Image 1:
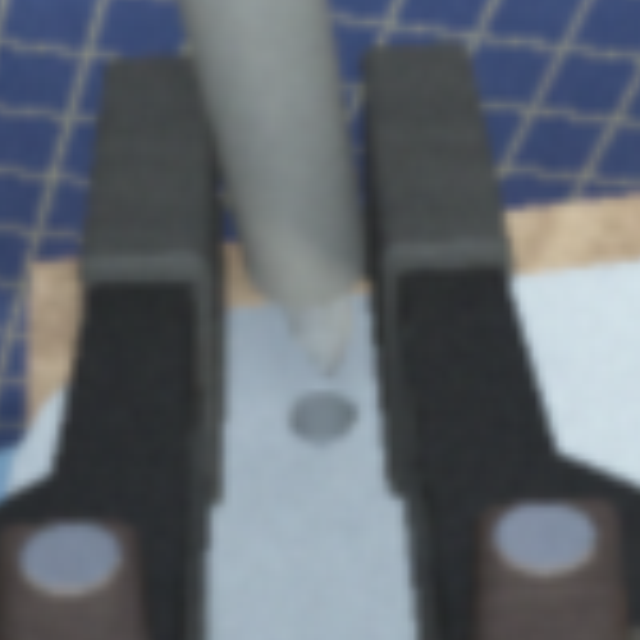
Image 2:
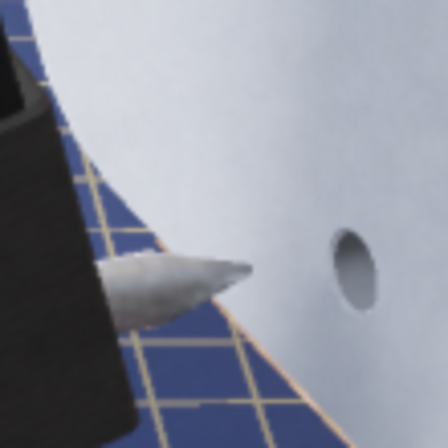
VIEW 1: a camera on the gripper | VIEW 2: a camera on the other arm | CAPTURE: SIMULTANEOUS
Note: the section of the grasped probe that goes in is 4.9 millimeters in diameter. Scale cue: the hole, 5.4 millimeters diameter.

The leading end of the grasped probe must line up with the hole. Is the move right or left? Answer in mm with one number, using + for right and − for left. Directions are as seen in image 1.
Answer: -1.2

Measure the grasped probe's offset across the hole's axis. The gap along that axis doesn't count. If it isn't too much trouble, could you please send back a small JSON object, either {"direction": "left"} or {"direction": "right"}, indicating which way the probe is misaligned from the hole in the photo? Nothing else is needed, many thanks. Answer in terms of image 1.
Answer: {"direction": "right"}

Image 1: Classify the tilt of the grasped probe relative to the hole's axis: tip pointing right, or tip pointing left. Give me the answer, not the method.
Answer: right

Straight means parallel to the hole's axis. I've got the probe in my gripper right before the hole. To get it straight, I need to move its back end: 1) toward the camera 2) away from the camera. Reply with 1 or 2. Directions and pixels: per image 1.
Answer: 2

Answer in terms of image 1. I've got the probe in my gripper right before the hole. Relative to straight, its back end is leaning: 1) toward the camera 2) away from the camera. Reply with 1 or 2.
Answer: 1

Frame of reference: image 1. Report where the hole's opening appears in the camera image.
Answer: x=322, y=413

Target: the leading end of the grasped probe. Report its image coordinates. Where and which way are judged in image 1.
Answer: x=331, y=374

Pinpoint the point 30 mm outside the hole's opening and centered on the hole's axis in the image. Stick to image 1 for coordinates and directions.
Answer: x=294, y=182

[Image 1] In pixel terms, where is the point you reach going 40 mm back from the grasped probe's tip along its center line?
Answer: x=265, y=58

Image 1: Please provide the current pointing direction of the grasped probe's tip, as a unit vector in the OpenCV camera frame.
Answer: [0.14, 0.67, 0.73]

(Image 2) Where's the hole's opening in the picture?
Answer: x=352, y=272

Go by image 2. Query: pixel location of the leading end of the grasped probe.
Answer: x=250, y=269

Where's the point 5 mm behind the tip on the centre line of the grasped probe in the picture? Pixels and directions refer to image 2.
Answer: x=186, y=282

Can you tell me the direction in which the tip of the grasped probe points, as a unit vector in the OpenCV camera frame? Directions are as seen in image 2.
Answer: [0.90, -0.18, 0.40]

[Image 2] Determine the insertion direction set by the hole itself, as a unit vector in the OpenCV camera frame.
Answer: [0.92, -0.20, 0.33]

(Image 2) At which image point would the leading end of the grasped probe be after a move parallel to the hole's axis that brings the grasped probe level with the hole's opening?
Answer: x=345, y=248

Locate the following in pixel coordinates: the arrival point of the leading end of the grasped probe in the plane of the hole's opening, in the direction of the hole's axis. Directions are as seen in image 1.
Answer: x=337, y=424

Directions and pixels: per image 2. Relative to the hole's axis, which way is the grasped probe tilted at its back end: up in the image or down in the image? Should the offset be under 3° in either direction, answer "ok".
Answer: ok
